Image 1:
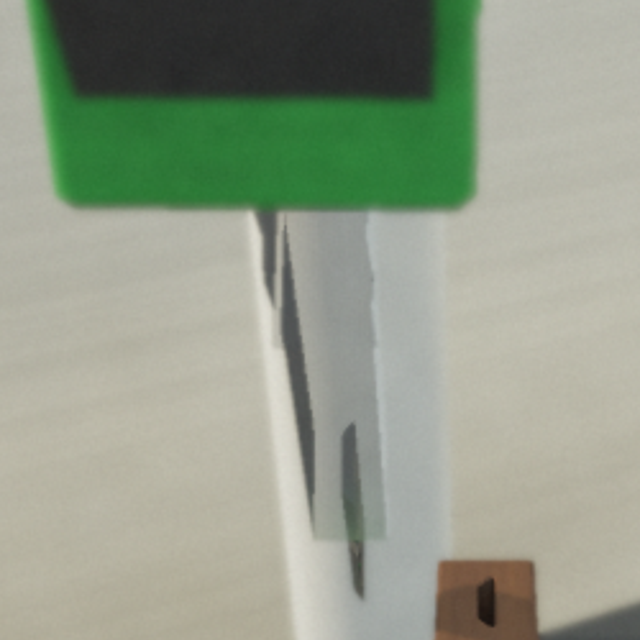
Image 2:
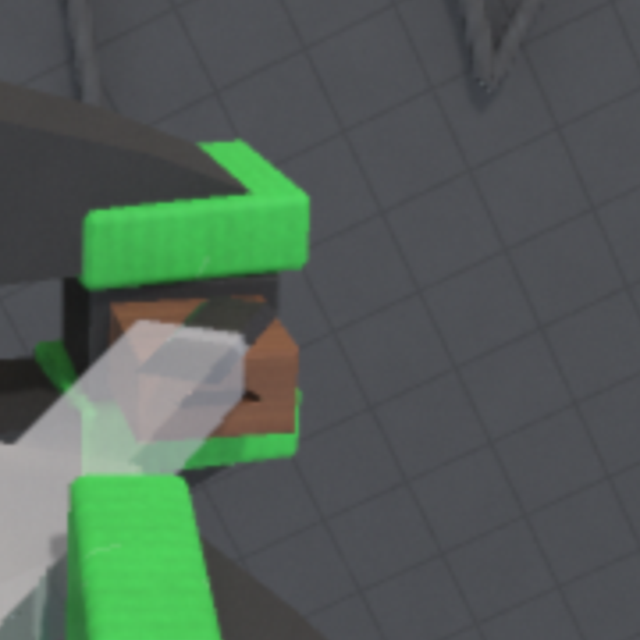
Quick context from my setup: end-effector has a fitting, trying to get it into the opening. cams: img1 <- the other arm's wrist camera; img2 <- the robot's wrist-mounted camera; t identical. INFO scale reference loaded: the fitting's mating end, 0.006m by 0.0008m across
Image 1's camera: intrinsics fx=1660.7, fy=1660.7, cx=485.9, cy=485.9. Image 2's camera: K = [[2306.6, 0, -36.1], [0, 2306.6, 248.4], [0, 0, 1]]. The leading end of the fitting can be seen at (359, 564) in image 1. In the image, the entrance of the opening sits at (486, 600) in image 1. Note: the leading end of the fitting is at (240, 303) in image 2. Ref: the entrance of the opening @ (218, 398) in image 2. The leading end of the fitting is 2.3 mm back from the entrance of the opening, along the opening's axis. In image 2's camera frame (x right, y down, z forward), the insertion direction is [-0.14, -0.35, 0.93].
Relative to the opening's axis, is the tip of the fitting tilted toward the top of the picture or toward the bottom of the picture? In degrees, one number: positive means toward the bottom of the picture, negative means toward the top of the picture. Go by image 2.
-1
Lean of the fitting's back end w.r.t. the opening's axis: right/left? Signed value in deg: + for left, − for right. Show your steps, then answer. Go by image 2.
Tip at (240, 303)
30 mm back along its center line: (80, 477)
If it were straight, that would be at (364, 488)
The difference has a component of 265.0 px left
At about 16.14 px/mm, that's 265.0 / 16.14 = 16.4 mm
Its back end leans asin(16.4 / 30) = 33° that way, so its tip points right
=> 33
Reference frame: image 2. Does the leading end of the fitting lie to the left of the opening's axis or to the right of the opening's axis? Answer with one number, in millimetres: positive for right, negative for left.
0.7
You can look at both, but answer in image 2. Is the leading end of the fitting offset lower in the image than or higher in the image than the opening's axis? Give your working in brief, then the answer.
Tip at (240, 303), opening at (218, 398)
Gap along the axis ≈ 2.3 mm
Pushed straight in, it lands at (232, 291)
Its miss has a component of 106.0 px toward the top of the picture
Scale that way ≈ 12.52 px/mm
Offset = 106.0 / 12.52 = 8.5 mm
=> higher
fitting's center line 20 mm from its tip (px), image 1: (341, 399)
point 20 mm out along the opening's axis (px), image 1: (486, 319)
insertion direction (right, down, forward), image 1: [0.00, 0.89, 0.45]
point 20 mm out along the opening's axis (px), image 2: (291, 521)
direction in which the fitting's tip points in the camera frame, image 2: [0.43, -0.33, 0.84]
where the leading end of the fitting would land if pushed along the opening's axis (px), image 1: (360, 595)
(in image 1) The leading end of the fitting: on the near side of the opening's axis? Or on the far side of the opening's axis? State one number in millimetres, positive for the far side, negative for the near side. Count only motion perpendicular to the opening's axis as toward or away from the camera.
1.1
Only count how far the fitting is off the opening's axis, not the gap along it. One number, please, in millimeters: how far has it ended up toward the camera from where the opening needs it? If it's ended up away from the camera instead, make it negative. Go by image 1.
-1.1 mm
